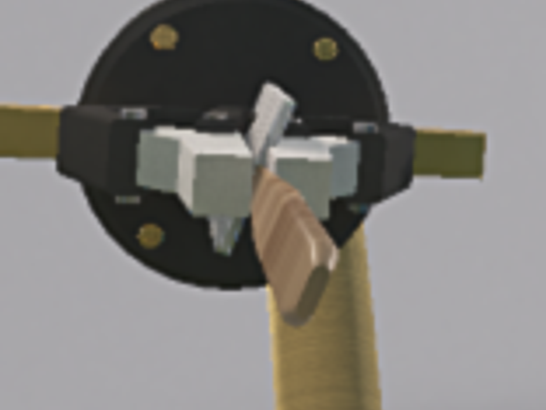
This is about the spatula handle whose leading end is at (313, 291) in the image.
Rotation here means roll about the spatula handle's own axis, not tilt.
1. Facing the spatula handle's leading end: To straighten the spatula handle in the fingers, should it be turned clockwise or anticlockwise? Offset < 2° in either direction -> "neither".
Anticlockwise
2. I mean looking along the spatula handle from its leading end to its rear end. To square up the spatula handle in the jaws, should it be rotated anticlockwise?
Yes
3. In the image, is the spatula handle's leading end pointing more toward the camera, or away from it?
Toward
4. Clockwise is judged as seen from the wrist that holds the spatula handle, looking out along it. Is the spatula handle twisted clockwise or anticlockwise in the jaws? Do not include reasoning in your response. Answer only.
Anticlockwise
